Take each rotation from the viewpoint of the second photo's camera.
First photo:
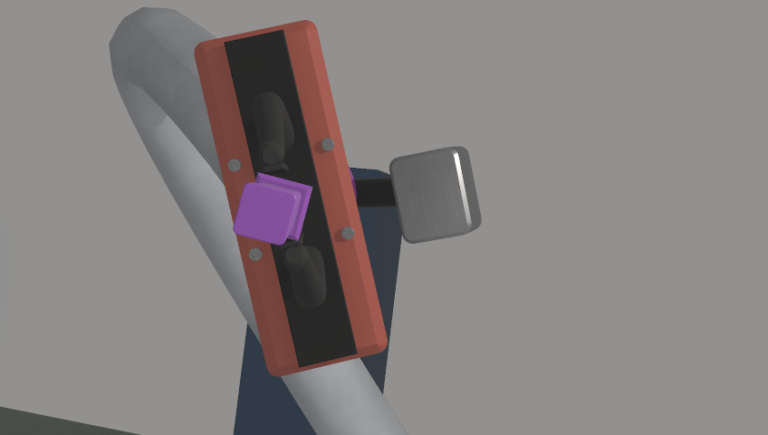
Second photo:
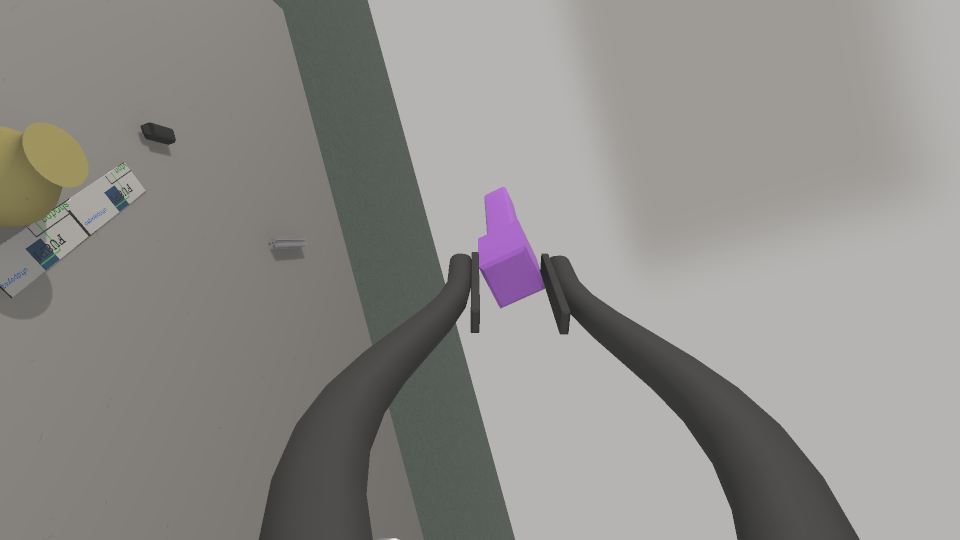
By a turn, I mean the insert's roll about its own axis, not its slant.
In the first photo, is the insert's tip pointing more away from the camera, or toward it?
Toward

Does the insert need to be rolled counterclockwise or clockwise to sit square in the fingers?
Clockwise
